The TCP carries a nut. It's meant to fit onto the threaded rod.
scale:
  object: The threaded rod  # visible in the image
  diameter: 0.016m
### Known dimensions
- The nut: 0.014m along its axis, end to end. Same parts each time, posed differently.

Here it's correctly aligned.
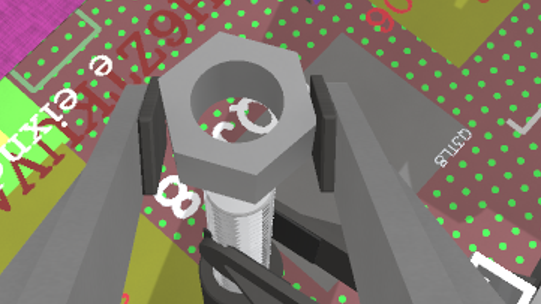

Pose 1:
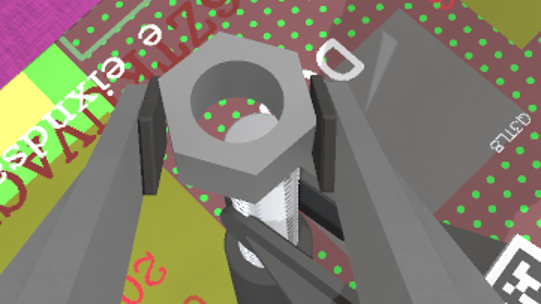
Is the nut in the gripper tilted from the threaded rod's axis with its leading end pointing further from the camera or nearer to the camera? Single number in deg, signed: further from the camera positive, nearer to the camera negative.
-1

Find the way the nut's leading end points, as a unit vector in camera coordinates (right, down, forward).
[-0.03, 0.38, 0.93]

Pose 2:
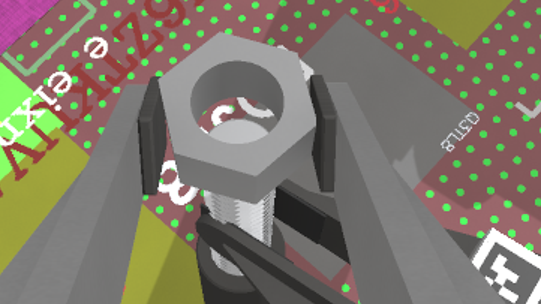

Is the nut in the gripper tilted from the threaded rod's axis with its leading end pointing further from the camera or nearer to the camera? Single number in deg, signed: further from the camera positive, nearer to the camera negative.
0

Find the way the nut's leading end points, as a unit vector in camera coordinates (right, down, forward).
[-0.03, 0.37, 0.93]

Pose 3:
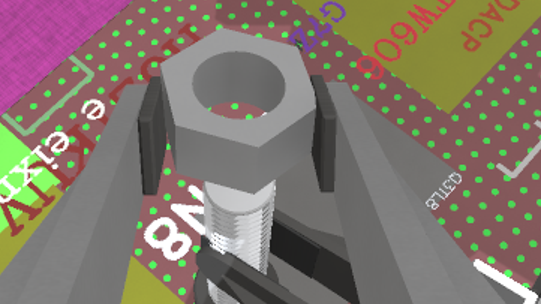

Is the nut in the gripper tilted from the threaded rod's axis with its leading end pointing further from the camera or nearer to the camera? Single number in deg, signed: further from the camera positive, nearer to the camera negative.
-9

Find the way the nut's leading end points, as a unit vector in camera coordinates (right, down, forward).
[-0.08, 0.58, 0.81]

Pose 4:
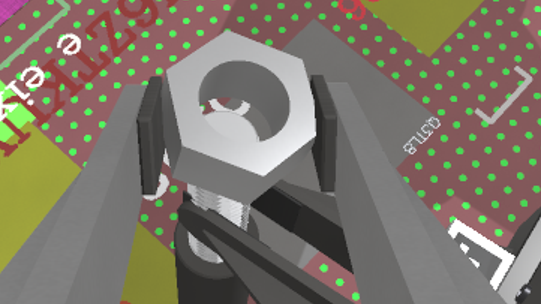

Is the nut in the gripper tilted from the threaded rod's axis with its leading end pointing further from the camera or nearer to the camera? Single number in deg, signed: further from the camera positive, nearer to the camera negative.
-1

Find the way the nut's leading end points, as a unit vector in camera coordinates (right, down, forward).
[-0.24, 0.38, 0.89]

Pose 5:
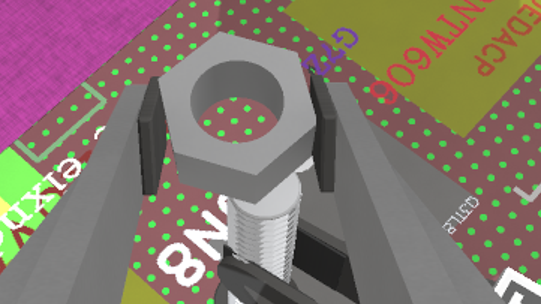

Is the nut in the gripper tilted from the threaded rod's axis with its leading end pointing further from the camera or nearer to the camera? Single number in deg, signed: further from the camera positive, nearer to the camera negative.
+8

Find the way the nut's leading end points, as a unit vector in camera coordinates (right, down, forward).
[-0.03, 0.38, 0.93]

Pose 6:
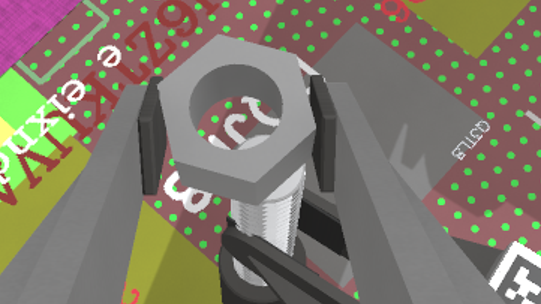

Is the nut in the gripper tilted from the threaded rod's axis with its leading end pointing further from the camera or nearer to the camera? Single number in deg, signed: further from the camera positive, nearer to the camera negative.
+4

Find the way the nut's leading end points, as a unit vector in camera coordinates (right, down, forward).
[0.01, 0.30, 0.95]
